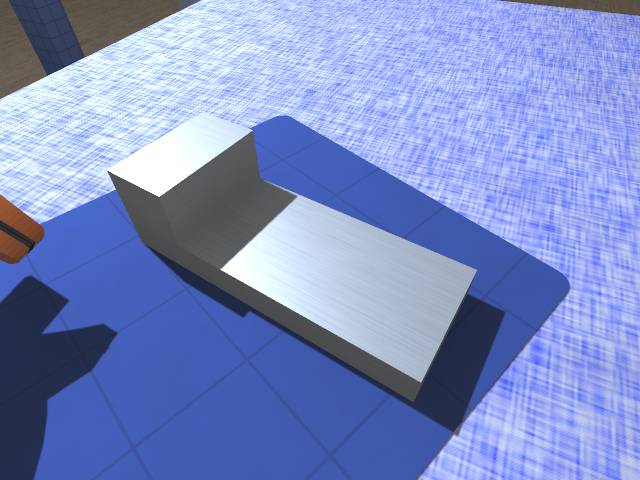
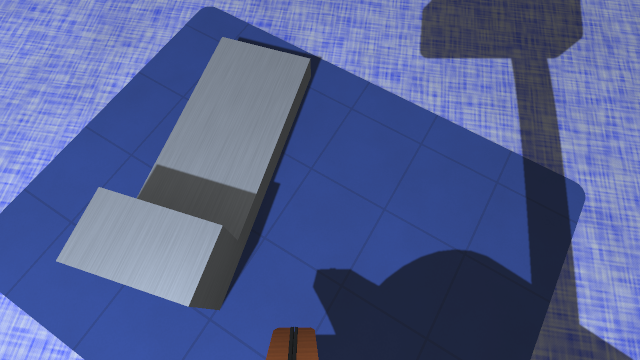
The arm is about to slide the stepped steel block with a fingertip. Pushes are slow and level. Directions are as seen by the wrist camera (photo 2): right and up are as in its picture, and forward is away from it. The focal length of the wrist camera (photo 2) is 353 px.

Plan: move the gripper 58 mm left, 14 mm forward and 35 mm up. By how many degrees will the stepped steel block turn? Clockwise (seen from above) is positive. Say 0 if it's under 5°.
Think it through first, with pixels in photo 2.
The push goes from (294, 332) to (164, 238).
In photo 2, it goes mostly left.
The center of mass is at (206, 179). Projected to the push's height, it's at (192, 163).
The push's line passes below the center of mass.
Pushing left, below the center of mass, turns it clockwise.
Answer: 19

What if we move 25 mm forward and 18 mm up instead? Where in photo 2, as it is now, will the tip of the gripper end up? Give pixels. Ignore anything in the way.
(298, 271)

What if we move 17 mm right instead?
(338, 332)

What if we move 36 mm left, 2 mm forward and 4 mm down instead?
(206, 340)
